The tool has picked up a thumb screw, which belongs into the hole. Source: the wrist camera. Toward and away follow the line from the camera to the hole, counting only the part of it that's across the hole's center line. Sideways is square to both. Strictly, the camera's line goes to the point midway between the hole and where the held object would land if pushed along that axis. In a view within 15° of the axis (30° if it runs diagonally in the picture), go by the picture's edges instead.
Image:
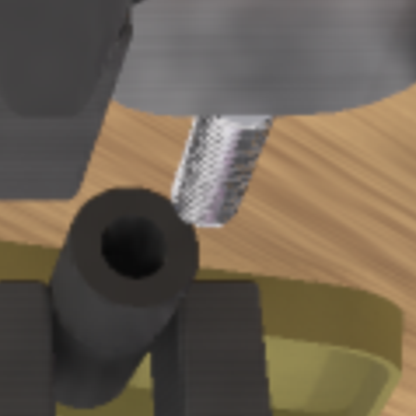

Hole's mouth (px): (134, 246)
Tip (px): (205, 198)
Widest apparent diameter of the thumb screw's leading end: 68 px
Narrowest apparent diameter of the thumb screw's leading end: 58 px
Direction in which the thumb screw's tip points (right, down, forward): [0.02, 0.54, 0.84]
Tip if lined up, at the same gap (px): (174, 165)
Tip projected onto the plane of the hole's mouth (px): (160, 276)

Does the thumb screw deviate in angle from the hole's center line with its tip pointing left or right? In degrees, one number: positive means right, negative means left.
+5

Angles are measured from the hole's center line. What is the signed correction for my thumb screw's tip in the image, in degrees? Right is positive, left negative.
-5°

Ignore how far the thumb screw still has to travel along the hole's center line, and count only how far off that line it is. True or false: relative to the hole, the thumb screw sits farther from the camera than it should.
False

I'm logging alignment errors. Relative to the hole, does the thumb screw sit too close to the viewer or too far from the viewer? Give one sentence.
It sits too close to the viewer.

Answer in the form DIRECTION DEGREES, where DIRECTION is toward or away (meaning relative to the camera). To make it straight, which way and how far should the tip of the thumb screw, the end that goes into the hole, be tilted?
away 5

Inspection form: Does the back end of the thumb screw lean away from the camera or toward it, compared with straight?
The back end leans 5° away from the camera.

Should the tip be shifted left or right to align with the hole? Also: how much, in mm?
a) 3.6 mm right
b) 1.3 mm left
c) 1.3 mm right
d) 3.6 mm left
d
